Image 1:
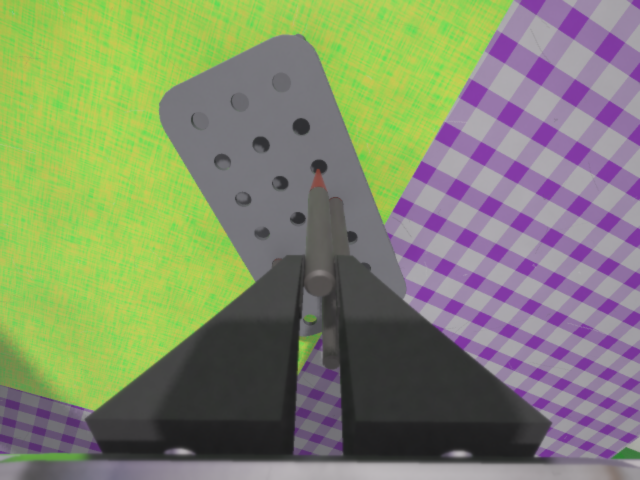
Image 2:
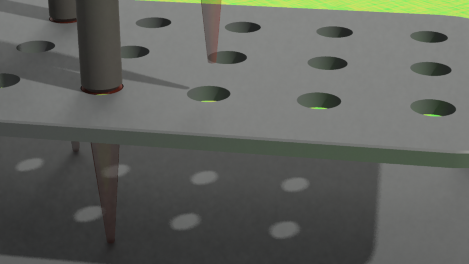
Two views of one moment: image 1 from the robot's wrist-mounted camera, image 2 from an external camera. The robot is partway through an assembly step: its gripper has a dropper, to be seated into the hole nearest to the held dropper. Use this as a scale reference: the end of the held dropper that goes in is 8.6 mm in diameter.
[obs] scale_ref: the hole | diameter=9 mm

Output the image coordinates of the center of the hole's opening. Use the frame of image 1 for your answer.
(319, 167)
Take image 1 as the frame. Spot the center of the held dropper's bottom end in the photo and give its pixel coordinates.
(318, 170)
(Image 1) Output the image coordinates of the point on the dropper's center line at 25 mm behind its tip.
(318, 186)
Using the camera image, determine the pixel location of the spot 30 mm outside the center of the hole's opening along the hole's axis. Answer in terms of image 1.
(318, 186)
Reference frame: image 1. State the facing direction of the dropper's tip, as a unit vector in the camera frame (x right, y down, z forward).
[-0.01, -0.45, 0.89]
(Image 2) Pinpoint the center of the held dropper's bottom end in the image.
(212, 61)
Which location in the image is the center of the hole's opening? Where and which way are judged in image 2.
(208, 93)
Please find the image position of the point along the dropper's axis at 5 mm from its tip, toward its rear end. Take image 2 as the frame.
(211, 38)
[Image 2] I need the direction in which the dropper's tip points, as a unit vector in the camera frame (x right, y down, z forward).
[0.00, 0.91, 0.41]
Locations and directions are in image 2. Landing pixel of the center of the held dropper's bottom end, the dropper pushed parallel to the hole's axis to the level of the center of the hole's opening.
(212, 93)
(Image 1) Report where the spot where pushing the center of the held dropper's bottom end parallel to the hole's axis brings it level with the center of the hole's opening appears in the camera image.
(318, 166)
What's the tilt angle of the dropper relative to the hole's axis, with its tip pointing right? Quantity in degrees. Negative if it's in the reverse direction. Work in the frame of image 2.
0.3
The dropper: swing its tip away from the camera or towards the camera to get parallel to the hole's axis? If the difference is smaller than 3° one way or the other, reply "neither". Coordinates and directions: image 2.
neither
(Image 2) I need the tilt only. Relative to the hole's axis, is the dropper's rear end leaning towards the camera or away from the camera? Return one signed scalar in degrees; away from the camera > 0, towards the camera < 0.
-0.5
